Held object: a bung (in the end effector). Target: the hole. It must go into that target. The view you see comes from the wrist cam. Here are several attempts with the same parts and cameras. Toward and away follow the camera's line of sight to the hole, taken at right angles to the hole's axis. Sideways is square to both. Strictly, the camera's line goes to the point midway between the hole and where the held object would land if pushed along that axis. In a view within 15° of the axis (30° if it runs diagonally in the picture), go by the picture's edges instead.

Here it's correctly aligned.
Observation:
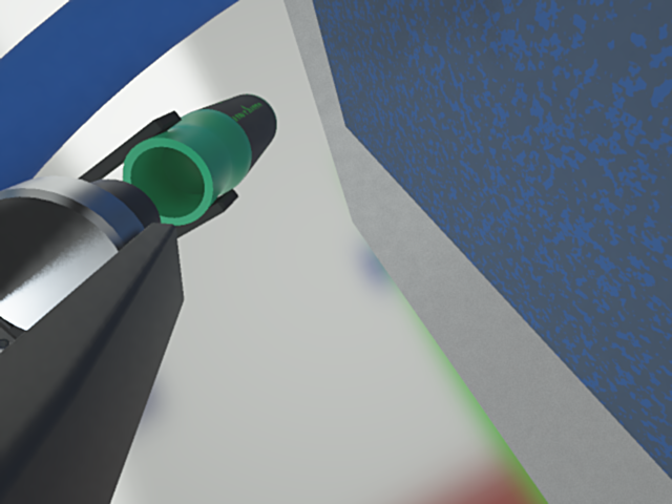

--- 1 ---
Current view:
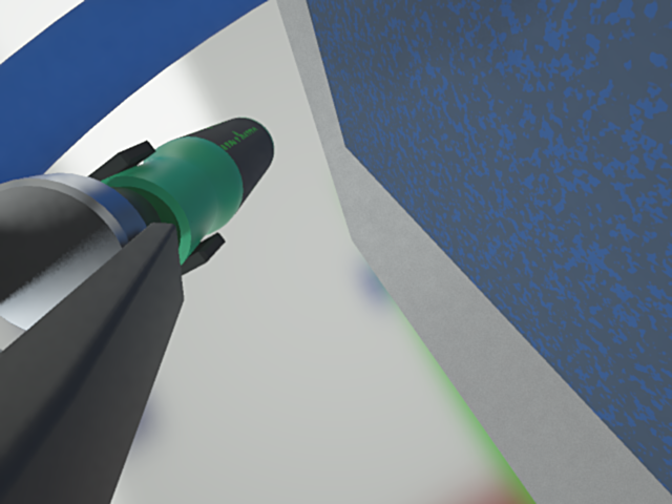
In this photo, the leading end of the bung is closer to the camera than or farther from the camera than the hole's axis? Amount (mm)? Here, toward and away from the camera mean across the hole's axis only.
0.4 mm farther
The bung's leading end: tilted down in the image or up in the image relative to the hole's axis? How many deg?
4° down

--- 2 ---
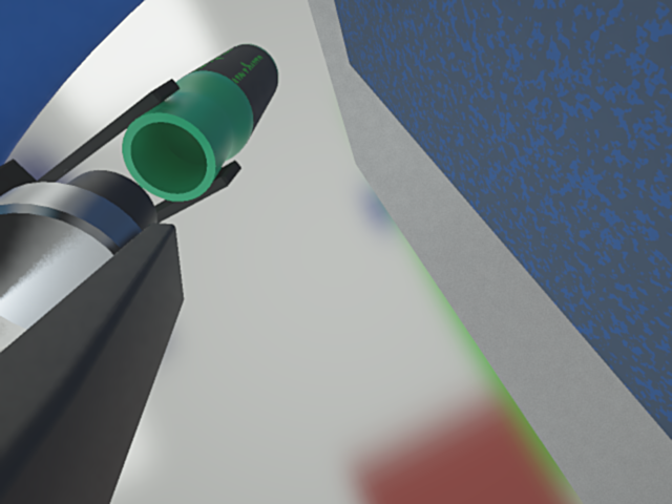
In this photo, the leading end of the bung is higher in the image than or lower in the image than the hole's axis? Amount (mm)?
0.0 mm
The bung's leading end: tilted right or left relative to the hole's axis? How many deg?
2° left

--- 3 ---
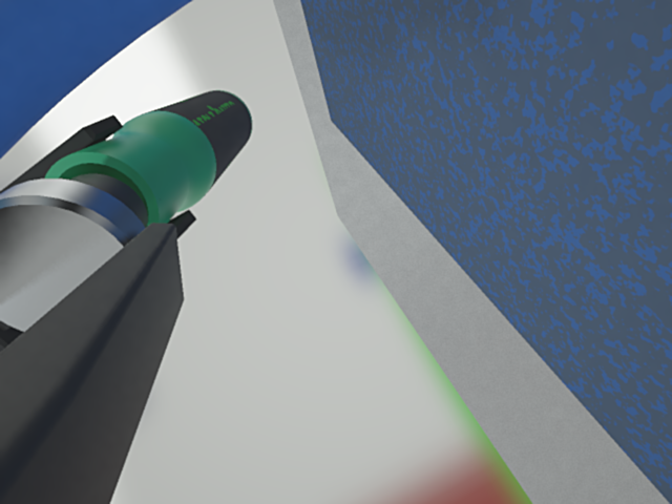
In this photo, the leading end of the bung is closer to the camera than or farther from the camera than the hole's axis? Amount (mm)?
2.3 mm closer
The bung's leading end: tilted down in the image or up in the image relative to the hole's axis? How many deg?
7° up

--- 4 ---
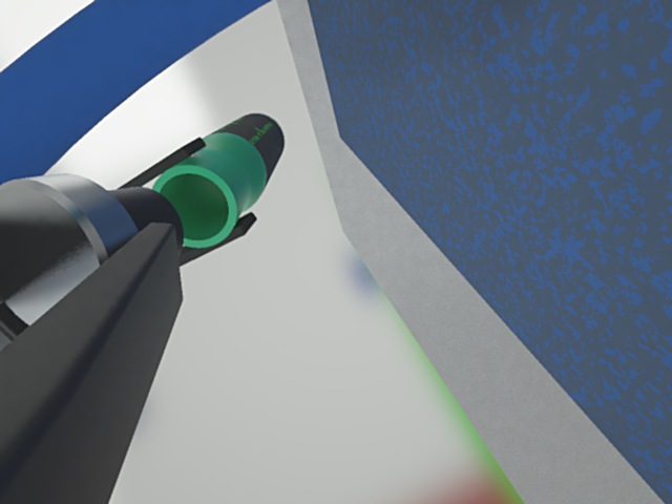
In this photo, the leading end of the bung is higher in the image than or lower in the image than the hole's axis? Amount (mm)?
5.3 mm higher
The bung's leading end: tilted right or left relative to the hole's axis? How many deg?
19° right

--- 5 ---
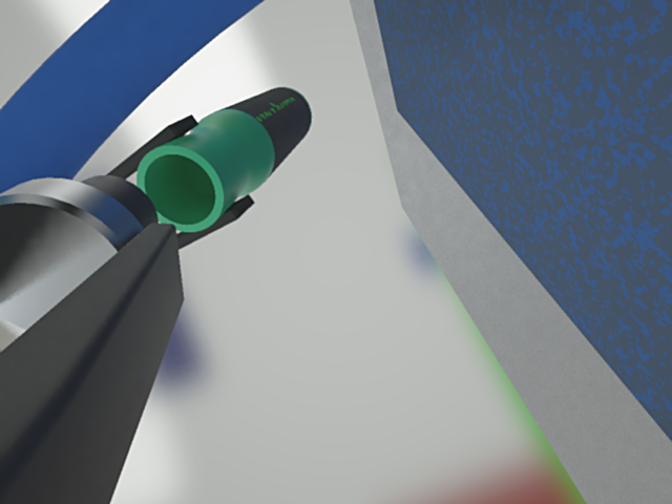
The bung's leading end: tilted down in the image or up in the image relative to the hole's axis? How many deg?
6° up

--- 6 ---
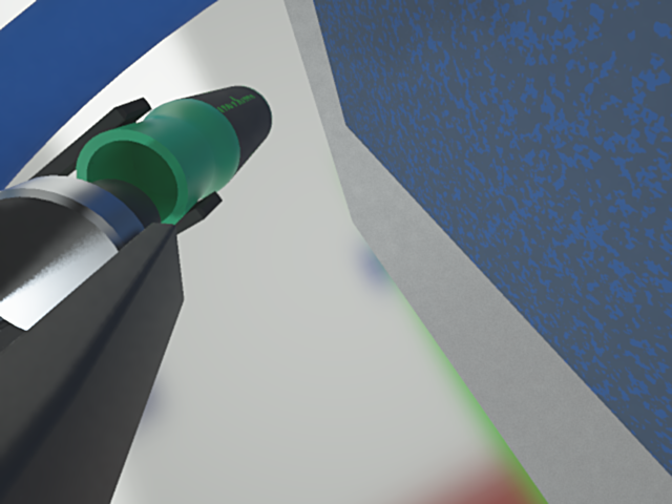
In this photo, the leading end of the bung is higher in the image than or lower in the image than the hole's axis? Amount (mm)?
5.1 mm lower
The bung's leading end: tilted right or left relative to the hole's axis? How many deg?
0°

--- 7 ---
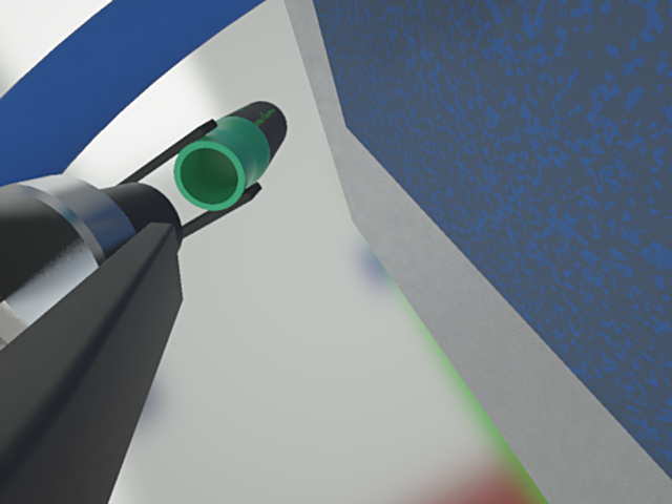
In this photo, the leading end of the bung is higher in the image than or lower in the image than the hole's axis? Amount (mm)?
5.2 mm higher
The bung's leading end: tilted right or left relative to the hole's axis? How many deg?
18° right
